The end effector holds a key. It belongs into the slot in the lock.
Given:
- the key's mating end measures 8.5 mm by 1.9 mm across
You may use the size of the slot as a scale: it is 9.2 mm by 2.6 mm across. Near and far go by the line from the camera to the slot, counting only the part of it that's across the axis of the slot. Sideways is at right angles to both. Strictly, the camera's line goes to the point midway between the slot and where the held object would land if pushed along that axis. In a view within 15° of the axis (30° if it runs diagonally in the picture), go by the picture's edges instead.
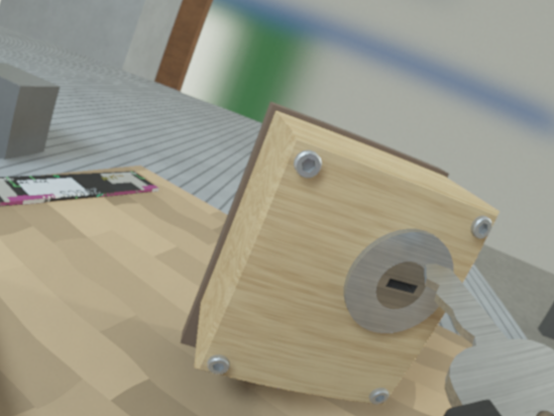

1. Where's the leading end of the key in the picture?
(429, 267)

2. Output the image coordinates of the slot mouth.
(401, 286)

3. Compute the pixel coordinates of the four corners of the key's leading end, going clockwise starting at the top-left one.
(425, 264), (435, 263), (433, 270), (424, 271)

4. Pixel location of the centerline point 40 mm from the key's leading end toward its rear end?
(513, 382)

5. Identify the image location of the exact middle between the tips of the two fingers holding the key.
(537, 411)

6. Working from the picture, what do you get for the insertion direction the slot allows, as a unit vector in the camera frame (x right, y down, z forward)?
[0.00, -0.23, 0.97]

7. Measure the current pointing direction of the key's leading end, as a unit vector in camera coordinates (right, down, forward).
[0.01, -0.27, 0.96]

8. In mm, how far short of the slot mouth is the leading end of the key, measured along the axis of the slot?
7.1 mm

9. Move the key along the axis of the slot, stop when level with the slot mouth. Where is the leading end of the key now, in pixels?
(418, 254)

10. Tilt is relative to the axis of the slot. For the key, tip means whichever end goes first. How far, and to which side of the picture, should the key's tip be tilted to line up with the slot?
2° to the left

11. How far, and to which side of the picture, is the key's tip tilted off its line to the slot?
2° to the right

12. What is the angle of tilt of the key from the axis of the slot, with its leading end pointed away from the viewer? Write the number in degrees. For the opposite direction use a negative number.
-1

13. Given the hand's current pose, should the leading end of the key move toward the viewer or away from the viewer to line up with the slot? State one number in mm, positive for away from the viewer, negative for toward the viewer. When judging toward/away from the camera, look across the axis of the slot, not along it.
4.7

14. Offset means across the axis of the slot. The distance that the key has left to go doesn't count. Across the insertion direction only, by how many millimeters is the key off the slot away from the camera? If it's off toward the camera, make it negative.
-4.7 mm

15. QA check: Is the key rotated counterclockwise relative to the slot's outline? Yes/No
Yes
